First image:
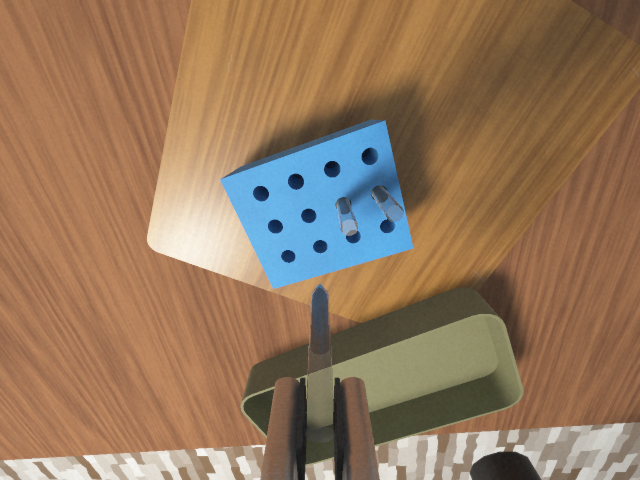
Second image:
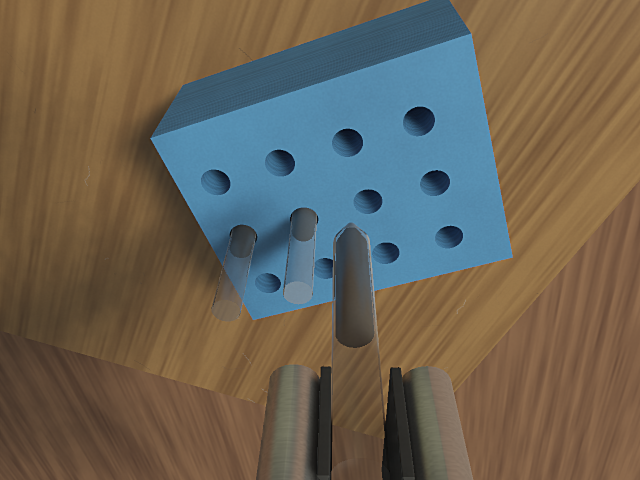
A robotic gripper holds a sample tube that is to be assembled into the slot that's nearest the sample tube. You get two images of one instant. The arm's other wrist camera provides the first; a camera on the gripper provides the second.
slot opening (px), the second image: (347, 143)
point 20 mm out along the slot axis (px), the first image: (320, 262)
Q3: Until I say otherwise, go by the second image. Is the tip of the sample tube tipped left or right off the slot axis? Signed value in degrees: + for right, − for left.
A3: 0
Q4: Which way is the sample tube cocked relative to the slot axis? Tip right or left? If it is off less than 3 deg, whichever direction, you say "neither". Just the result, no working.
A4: neither
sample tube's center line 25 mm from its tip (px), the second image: (353, 291)
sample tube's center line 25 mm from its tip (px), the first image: (320, 323)
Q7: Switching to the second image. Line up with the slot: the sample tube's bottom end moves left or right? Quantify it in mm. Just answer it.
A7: 0.2 mm left
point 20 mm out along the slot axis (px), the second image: (348, 176)
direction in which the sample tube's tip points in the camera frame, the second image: [0.02, -0.54, 0.84]
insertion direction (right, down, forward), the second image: [0.02, -0.59, 0.81]
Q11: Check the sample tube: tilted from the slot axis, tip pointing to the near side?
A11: no
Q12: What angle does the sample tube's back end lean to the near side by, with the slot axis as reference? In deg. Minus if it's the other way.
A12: +3
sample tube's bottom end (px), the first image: (320, 285)
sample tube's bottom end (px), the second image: (350, 226)
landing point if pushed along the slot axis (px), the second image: (348, 143)
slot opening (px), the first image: (320, 246)
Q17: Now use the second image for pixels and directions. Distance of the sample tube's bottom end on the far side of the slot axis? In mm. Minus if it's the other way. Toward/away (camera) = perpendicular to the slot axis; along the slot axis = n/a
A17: 0.0
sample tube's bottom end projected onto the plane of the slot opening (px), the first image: (320, 246)
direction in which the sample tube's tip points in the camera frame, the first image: [0.00, -0.46, 0.89]
